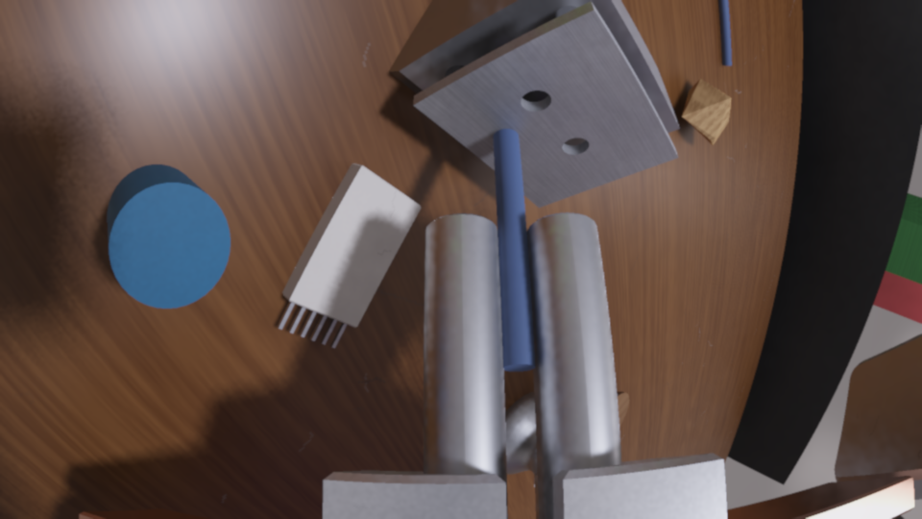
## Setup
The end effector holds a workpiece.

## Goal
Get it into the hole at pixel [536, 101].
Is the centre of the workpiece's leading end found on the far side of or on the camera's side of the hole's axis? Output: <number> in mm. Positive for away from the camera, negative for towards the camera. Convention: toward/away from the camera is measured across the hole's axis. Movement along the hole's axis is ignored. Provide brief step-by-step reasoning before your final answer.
Tip at (505, 137), hole at (536, 101)
Gap along the axis ≈ 0.2 mm
Pushed straight in, it lands at (505, 136)
Its miss has a component of 31.9 px away from the camera
Scale that way ≈ 3.8 px/mm
Offset = 31.9 / 3.8 = 8.4 mm
=> 8.4
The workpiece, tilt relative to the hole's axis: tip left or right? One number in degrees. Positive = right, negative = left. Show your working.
Tip at (505, 137)
30 mm back along its center line: (515, 292)
If it were straight, that would be at (517, 293)
The difference has a component of 1.5 px left
At about 6.66 px/mm, that's 1.5 / 6.66 = 0.2 mm
Its back end leans asin(0.2 / 30) = 0° that way
=> 0
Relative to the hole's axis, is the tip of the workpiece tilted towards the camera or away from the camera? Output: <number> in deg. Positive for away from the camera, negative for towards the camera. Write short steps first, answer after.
If it were straight, the workpiece would be seen about 50° from end-on
It's seen about 50° from end-on
Its back end leans 50 - 50 = 0°
=> 0
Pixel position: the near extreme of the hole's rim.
(535, 90)
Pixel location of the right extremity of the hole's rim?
(551, 99)
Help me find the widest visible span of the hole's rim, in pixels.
31
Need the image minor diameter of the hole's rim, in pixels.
21
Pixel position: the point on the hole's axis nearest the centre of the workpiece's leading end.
(536, 101)
